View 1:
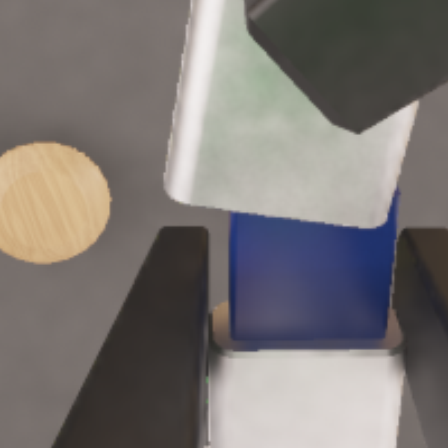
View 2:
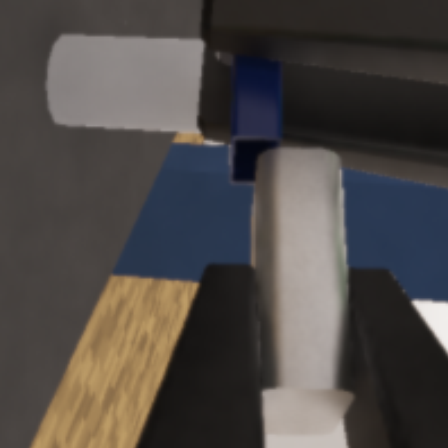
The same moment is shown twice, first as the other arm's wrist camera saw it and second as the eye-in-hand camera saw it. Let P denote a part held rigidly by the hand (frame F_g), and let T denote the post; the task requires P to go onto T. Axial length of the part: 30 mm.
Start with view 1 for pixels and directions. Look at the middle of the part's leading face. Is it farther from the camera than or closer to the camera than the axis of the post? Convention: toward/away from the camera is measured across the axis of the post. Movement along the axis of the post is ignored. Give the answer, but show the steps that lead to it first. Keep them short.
View 1: leading end at [273, 192], post at [313, 183]
View 2: leading end at [293, 189], post at [253, 162]
Let g be the gap along the axis, d the offset away from view 1's camera, and s the offset to the right in view 1
s ≈ -4.4 mm
In view 1 it looks -1.3 mm out along the axis: 0.88 g + 0.47 d + 0.01 s = -1.3
In view 2 it looks 5.6 mm across the axis (right is positive): -0.99 d + 0.16 s = 5.6
Solving: g = 2.0 mm, d = -6.4 mm
=> closer

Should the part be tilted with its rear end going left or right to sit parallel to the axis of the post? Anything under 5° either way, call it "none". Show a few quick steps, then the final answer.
Leading end at [273, 192]
10 mm back along its center line: [291, 109]
If it were straight, that would be at [276, 108]
The difference has a component of 15.4 px right
At about 9.62 px/mm, that's 15.4 / 9.62 = 1.6 mm
Its rear end leans asin(1.6 / 10) = 9° that way, so its leading end points left
=> left

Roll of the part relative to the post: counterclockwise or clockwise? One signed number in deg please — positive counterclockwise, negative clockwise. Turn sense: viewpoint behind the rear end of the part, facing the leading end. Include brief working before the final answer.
Across its leading end, its midline runs from [164, 178] to [380, 207]
Matched to the post, that would run from [164, 178] to [380, 207]
So it's rolled about 0°
=> 0
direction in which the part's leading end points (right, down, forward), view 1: [-0.16, 0.91, 0.39]
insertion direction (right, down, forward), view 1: [0.00, 0.92, 0.40]
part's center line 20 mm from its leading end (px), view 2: [296, 330]
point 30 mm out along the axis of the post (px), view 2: [250, 396]
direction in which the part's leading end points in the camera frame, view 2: [0.03, -0.85, 0.53]
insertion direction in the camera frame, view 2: [0.03, -0.92, 0.38]
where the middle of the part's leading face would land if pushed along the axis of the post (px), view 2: [293, 176]
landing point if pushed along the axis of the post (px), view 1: [273, 209]

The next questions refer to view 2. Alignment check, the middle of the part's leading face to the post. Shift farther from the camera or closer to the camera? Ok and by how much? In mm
5.5 mm closer

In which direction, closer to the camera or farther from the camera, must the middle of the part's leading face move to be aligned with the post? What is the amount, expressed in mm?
5.5 mm closer
